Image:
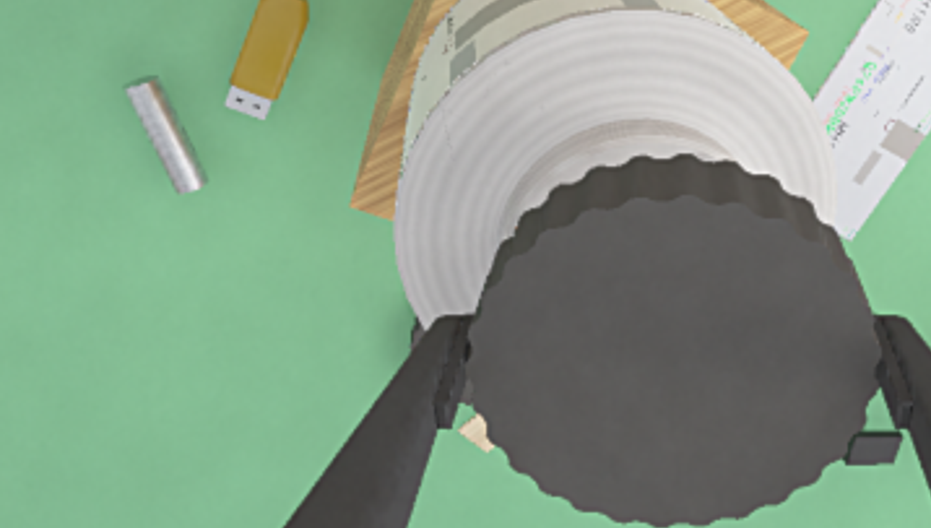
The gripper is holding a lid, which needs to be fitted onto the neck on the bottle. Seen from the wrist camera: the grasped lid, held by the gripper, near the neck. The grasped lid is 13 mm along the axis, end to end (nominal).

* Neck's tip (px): (641, 268)
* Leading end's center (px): (671, 324)
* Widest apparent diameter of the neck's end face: 271 px
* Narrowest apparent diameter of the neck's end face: 228 px
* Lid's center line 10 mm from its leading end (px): (672, 367)
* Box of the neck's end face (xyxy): [504, 143, 769, 378]
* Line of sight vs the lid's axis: 36°
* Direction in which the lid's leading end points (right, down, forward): [0.00, -0.44, 0.90]
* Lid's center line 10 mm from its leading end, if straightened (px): (687, 365)
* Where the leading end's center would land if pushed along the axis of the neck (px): (636, 237)

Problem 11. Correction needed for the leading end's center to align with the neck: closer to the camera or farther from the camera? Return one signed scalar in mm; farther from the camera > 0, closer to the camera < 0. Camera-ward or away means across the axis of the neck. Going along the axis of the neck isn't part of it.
+7

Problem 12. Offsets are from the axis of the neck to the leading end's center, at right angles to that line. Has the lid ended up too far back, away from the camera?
No

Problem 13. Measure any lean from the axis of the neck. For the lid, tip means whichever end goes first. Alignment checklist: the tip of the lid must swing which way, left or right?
left

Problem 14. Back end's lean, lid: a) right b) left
b
